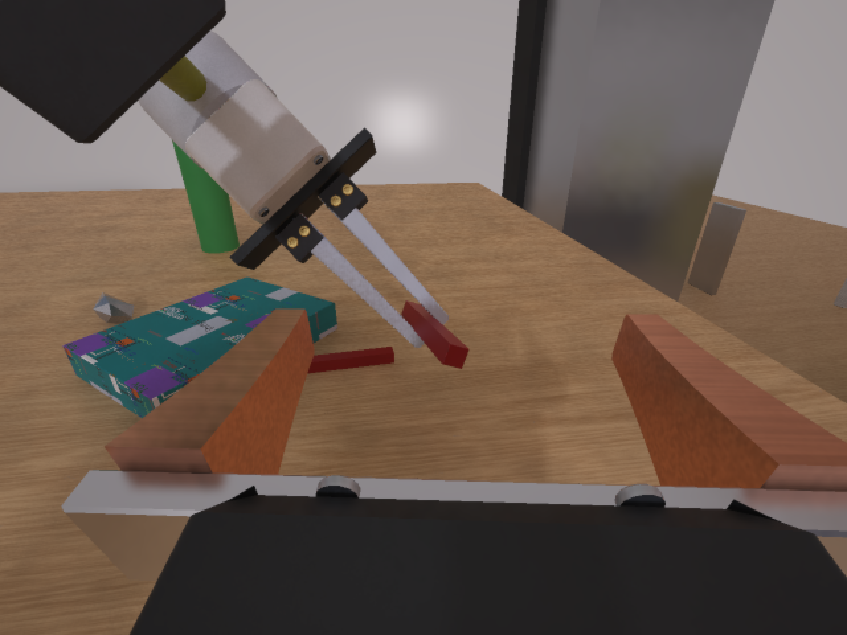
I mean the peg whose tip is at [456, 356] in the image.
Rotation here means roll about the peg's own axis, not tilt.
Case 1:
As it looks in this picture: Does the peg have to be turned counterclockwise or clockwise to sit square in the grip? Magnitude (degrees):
Clockwise, 28 degrees

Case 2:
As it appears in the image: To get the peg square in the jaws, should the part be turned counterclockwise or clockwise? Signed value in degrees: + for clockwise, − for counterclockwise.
28
